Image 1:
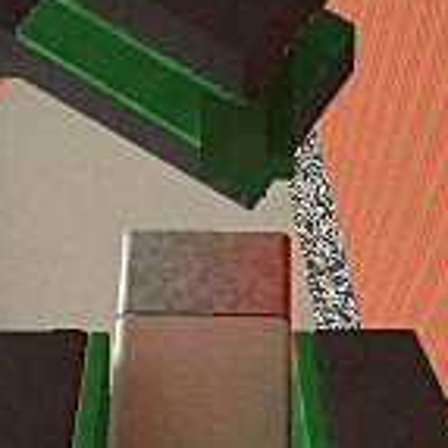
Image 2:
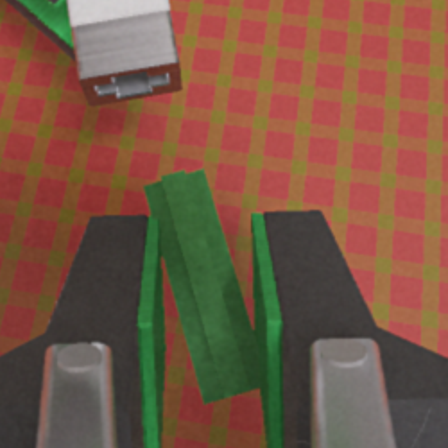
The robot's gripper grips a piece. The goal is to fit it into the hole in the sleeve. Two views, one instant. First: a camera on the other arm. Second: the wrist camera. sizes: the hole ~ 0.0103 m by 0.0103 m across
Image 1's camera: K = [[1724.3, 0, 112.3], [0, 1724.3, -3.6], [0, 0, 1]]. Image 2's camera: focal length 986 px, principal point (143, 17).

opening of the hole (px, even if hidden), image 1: (209, 275)
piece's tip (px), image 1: (247, 167)
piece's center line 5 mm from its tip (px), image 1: (247, 128)
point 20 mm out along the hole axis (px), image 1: (215, 96)
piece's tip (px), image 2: (173, 179)
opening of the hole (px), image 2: (132, 85)
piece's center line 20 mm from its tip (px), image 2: (214, 318)
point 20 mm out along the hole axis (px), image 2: (155, 220)
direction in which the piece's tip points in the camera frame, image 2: [-0.27, -0.89, 0.37]
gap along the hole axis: 14.1 mm
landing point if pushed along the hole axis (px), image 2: (157, 87)
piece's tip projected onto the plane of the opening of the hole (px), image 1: (244, 296)
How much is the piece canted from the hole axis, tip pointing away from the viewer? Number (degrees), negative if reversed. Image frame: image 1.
-6
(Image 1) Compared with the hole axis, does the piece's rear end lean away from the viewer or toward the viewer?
away
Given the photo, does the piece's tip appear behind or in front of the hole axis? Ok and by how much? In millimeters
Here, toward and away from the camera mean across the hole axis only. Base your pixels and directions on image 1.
3.4 mm behind
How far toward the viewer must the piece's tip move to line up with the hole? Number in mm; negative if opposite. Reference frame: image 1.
+3.4
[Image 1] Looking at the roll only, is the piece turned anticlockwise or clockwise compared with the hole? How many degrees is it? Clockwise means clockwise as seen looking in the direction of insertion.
0°
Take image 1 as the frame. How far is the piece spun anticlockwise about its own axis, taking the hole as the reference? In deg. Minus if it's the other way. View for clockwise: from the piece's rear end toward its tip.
0
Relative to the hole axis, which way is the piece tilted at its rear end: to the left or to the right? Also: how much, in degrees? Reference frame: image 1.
1° left
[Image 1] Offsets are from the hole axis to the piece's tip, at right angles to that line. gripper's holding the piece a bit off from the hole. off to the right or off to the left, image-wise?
to the right
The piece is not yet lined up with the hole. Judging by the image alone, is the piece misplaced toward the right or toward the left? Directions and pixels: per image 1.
Toward the right
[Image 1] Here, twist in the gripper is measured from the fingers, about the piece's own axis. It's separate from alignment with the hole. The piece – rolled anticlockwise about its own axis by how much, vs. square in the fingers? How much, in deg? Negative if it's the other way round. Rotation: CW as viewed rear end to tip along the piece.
0
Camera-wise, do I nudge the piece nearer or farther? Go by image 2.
nearer
